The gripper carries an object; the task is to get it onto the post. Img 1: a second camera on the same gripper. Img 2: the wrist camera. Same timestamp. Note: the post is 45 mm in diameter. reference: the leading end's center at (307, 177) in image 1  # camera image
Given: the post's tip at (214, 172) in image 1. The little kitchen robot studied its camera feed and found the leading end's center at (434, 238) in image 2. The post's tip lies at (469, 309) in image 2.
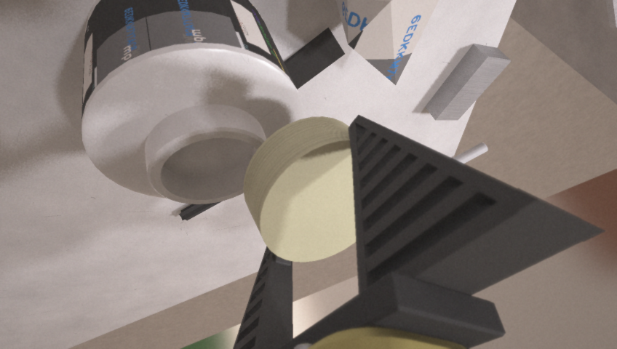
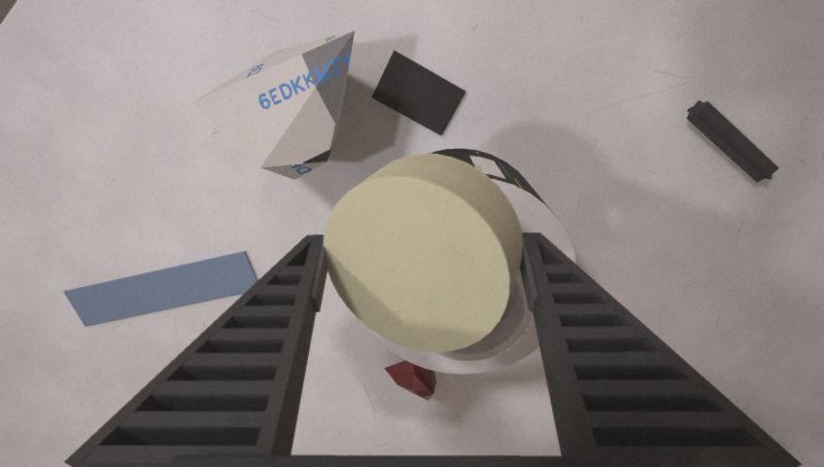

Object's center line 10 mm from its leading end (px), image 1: (318, 191)
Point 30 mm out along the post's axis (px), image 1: (231, 243)
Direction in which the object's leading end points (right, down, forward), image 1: [-0.42, -0.51, 0.75]
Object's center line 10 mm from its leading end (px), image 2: (422, 254)
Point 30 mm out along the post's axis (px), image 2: (481, 368)
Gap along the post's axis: 11 mm
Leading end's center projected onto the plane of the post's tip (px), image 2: (433, 224)
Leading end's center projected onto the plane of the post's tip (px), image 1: (298, 156)
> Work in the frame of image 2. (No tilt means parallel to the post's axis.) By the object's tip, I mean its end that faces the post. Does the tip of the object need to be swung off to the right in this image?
No.
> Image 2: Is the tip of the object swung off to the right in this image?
Yes.
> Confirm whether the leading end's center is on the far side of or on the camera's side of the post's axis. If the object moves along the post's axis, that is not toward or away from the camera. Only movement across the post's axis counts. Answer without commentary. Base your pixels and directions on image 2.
Camera's side
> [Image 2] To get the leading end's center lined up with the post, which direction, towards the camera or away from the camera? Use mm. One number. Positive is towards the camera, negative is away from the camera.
-32
